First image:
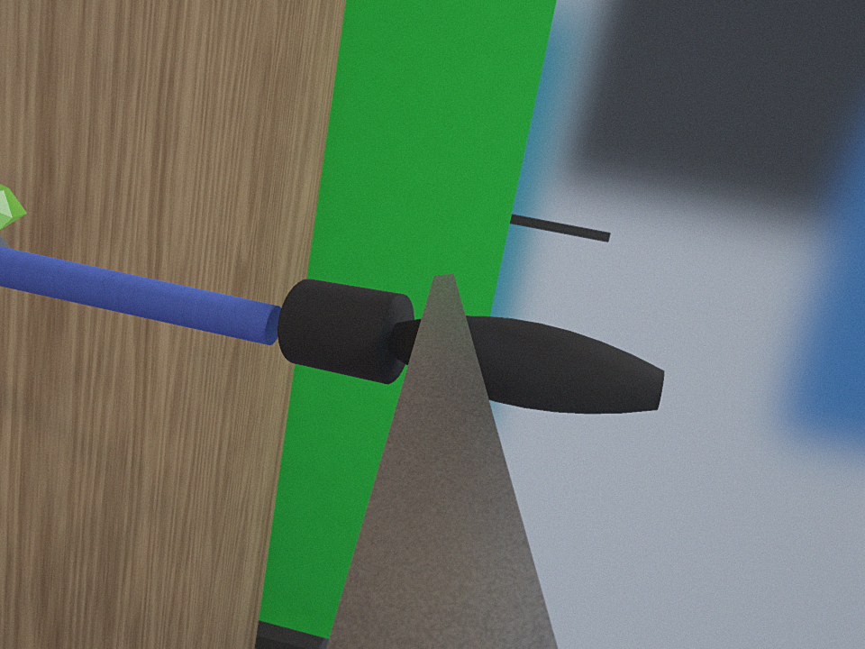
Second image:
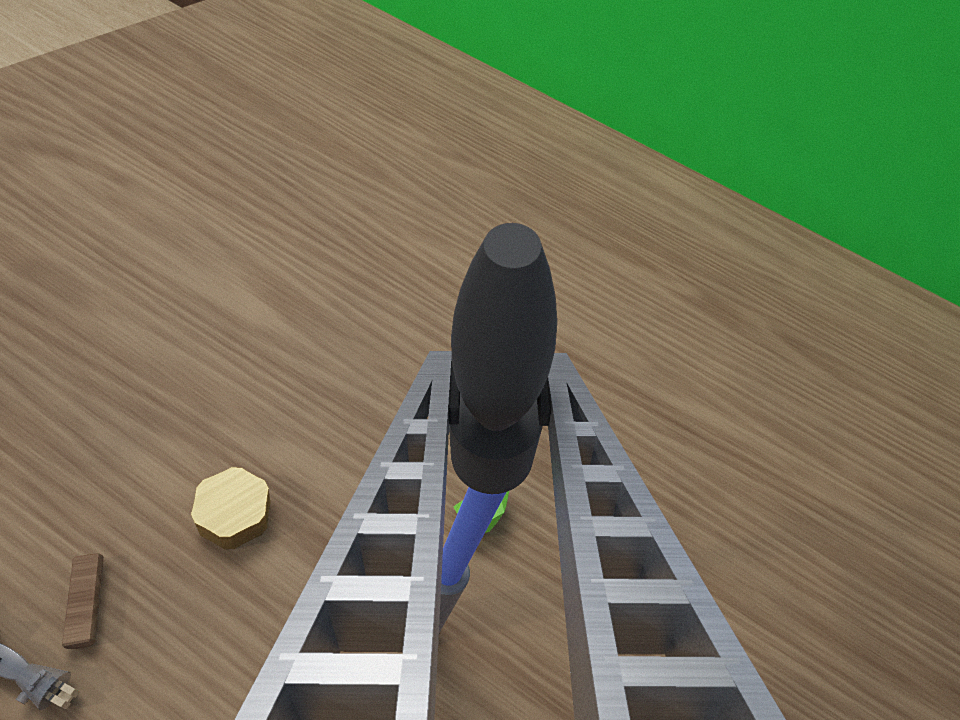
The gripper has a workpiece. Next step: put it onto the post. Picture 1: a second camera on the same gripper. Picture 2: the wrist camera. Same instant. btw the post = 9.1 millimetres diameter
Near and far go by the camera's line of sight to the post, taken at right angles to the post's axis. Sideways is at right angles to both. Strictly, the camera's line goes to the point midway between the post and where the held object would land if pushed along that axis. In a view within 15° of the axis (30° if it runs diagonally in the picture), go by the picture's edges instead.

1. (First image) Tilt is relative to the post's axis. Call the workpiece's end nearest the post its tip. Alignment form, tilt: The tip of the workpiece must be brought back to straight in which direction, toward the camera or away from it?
The tip must be brought back 14° toward the camera.
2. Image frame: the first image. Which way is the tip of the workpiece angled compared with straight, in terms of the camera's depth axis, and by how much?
Away from the camera, 14°
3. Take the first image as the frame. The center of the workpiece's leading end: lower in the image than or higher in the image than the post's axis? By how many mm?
2.3 mm higher
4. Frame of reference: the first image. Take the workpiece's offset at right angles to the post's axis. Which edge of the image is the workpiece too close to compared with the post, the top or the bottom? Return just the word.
top
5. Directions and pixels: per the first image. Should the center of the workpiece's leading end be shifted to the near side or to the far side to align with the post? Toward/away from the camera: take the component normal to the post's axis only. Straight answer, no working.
far side
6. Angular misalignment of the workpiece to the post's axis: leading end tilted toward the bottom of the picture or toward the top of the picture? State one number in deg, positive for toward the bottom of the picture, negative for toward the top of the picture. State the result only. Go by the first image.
1
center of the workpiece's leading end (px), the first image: (302, 321)
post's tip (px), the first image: (274, 325)
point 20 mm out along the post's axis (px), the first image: (360, 344)
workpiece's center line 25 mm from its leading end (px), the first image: (406, 341)
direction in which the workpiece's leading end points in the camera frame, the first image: [-0.93, -0.17, 0.32]
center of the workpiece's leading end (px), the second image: (492, 454)
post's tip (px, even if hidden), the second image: (495, 472)
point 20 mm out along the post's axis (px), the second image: (516, 429)
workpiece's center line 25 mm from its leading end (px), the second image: (496, 409)
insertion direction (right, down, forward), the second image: [-0.20, 0.60, 0.78]
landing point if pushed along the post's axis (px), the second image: (486, 467)
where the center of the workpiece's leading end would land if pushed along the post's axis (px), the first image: (275, 315)
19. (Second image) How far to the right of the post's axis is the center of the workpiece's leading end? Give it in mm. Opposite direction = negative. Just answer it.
-2.5
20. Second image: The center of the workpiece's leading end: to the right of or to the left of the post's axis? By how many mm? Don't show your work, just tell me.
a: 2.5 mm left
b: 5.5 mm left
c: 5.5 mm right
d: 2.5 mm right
a
